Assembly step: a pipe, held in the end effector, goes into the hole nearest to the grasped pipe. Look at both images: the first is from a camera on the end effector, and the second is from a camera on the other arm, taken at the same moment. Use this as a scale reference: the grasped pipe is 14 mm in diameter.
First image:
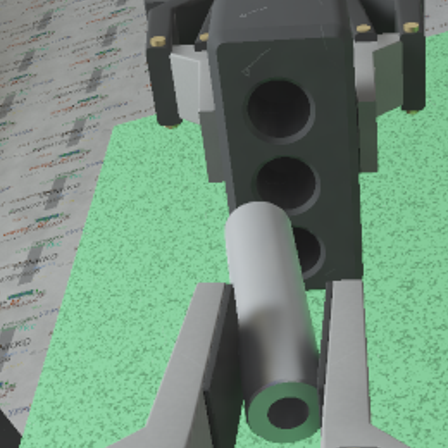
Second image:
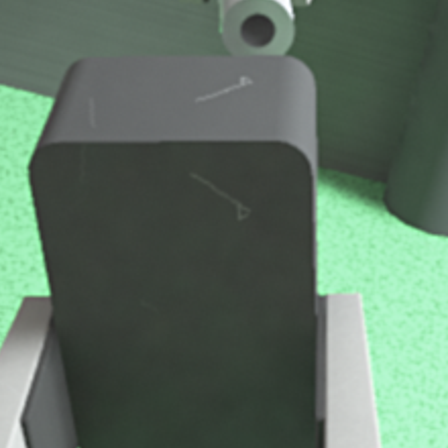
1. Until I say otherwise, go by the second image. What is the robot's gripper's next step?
Tilt the pipe's tail end 6 degrees right, pivoting on its leading end. Move the pipe 4 mm left and 1 mm away from the camera. Then guide it straight in.
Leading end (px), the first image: (258, 230)
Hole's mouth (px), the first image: (279, 111)
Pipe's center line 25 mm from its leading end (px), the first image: (269, 298)
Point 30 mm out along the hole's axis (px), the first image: (279, 166)
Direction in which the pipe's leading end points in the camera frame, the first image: [-0.18, -0.58, 0.80]
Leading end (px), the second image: (257, 30)
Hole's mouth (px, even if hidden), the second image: (210, 180)
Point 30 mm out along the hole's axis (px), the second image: (224, 94)
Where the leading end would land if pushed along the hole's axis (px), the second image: (239, 179)
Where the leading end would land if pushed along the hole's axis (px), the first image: (261, 112)
